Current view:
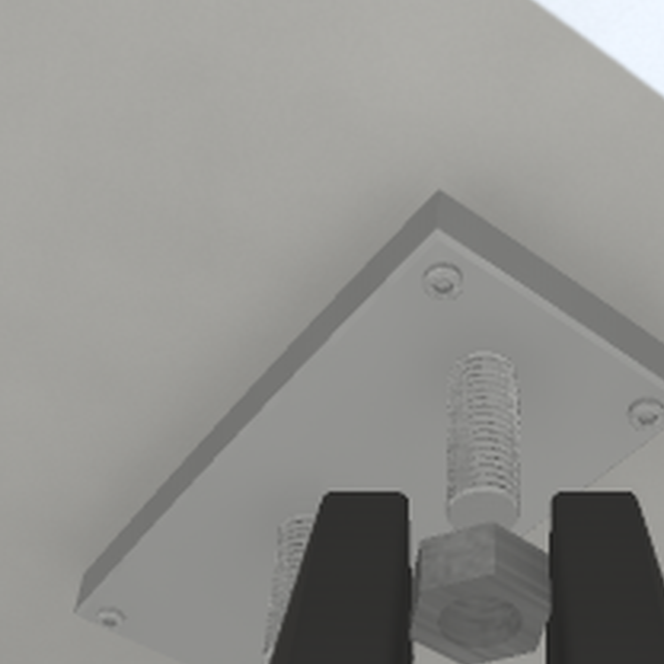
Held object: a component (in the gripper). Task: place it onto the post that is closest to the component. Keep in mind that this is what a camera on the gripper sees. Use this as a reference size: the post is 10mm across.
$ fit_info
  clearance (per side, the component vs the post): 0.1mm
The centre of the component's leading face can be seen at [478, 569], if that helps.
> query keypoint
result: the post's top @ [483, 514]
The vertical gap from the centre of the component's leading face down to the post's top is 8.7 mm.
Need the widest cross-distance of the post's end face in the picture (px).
74 px

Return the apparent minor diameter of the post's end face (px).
49 px

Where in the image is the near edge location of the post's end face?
[483, 489]

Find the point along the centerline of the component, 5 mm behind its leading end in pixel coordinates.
[479, 600]

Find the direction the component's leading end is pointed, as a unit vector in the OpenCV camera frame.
[-0.02, -0.73, 0.68]

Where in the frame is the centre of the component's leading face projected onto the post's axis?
[483, 567]

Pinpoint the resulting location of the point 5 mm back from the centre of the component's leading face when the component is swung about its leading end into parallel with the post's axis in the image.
[478, 601]

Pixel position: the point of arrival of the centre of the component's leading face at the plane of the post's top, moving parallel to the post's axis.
[478, 516]

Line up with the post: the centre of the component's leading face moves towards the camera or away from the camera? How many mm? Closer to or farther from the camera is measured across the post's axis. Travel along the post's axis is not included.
towards, 0.4 mm

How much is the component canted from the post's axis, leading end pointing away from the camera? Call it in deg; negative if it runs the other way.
+2

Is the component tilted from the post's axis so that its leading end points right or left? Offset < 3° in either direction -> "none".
none
